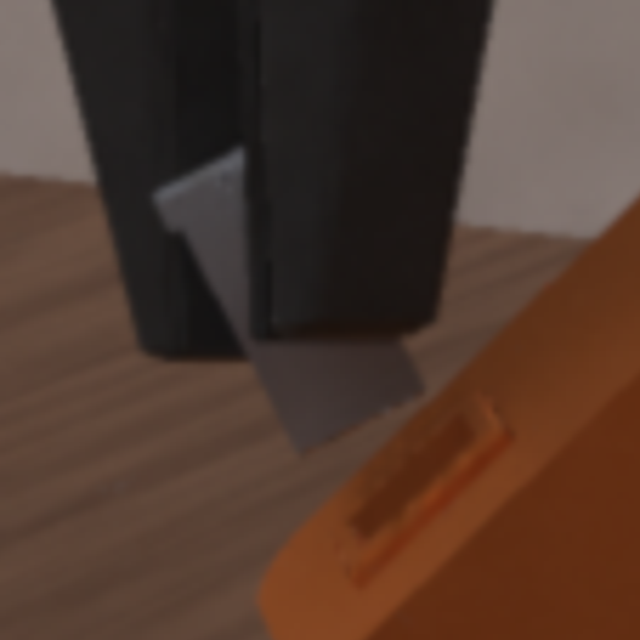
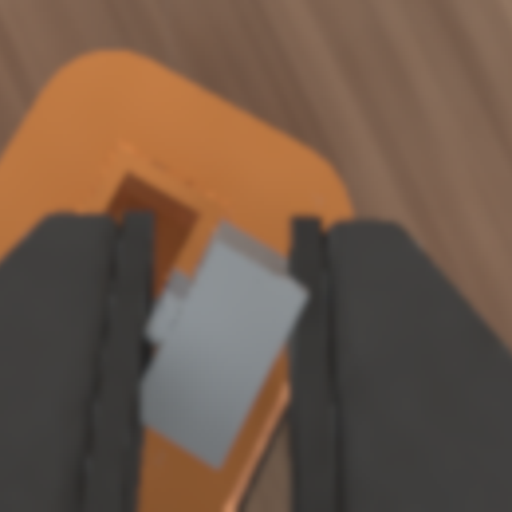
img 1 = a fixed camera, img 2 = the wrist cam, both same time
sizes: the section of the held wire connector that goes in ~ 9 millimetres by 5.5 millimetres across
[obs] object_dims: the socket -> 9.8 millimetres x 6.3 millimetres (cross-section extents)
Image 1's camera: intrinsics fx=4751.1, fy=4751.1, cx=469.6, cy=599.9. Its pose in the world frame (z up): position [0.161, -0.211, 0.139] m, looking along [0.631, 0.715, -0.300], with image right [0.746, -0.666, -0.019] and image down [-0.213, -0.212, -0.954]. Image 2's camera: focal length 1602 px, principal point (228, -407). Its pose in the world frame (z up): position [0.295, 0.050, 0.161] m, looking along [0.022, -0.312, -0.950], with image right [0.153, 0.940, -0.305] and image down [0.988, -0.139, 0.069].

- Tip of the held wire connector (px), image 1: (361, 418)
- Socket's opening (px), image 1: (410, 479)
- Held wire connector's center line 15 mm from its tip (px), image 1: (253, 205)
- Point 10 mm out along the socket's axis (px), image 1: (298, 369)
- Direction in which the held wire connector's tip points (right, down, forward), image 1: [0.44, 0.87, 0.22]
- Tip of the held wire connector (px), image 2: (224, 300)
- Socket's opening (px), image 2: (129, 253)
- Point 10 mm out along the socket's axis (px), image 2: (126, 220)
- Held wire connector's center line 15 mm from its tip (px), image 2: (219, 342)
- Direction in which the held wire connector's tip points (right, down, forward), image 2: [0.02, 0.26, 0.97]
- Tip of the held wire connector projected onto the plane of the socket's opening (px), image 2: (223, 308)
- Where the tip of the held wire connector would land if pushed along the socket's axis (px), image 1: (391, 448)
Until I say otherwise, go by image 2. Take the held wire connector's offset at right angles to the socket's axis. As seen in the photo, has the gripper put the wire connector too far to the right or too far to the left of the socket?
It has put it too far to the right.
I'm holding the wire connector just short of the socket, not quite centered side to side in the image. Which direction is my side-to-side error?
Rightward.
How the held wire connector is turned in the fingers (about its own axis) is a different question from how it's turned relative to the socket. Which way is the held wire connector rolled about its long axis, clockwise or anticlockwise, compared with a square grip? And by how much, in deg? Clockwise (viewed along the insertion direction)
Clockwise, 28°
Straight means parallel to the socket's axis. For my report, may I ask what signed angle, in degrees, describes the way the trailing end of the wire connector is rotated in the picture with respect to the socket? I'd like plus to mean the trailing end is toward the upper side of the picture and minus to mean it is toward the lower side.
-19°
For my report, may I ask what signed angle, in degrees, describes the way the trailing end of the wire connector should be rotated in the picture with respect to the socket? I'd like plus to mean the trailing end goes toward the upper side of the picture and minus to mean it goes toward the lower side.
+19°
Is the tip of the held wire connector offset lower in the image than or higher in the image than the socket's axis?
Lower
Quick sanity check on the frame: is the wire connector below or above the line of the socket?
Below
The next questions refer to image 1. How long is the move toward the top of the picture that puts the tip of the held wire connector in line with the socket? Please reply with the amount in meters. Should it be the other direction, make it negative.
-0.001
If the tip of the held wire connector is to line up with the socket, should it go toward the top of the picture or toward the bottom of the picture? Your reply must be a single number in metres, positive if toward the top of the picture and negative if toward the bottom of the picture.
-0.001
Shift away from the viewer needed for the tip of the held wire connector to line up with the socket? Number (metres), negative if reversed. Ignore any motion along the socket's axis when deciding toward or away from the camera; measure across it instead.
-0.008
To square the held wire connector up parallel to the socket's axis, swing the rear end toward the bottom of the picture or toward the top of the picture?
Down
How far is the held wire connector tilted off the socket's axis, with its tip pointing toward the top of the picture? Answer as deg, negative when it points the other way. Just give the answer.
-19
